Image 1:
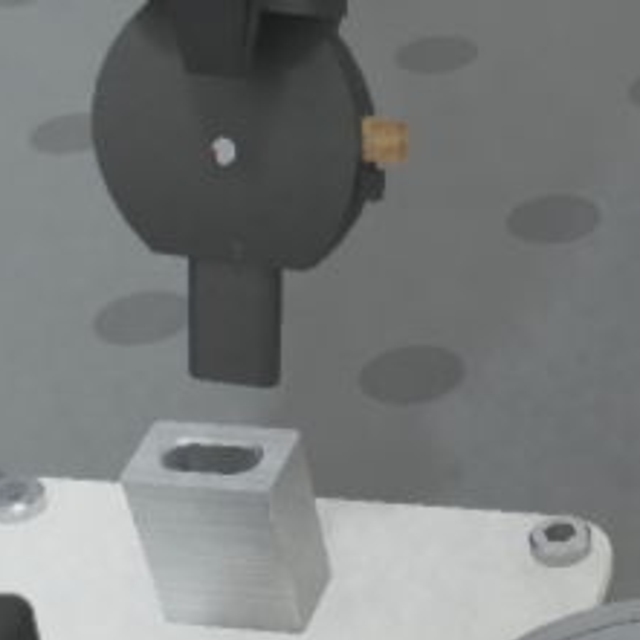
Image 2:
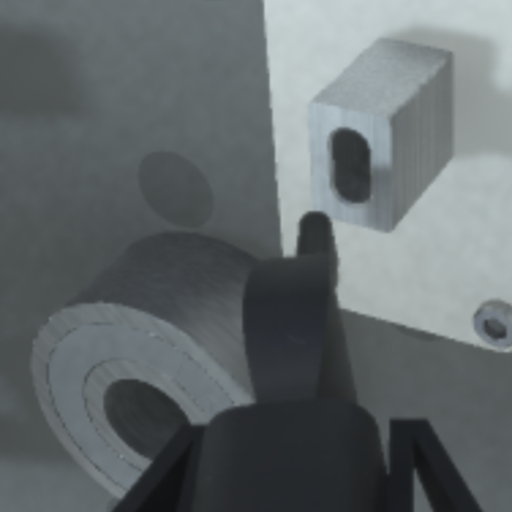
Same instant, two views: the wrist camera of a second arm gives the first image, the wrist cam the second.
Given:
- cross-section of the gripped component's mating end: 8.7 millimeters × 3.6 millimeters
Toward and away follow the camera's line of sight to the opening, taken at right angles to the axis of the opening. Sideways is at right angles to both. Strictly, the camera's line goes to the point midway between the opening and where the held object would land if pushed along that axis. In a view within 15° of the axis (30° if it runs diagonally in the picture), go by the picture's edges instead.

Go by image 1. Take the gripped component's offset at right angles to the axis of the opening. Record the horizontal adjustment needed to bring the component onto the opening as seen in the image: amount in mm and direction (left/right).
4.0 mm left
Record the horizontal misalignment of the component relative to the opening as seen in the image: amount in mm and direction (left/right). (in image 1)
4.0 mm right
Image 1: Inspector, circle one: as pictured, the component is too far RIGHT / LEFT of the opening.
Right
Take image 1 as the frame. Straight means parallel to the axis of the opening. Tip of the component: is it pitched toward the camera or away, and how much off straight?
Toward, 20°
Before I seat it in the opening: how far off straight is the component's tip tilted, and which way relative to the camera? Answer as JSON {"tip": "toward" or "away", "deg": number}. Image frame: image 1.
{"tip": "toward", "deg": 20}
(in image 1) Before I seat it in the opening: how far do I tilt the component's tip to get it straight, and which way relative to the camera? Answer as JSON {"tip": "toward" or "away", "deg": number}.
{"tip": "away", "deg": 20}
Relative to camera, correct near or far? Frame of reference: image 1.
Far
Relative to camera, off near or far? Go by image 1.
Near
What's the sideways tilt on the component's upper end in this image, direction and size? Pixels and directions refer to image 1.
Right, 15°
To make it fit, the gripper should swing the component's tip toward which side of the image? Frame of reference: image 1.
Right
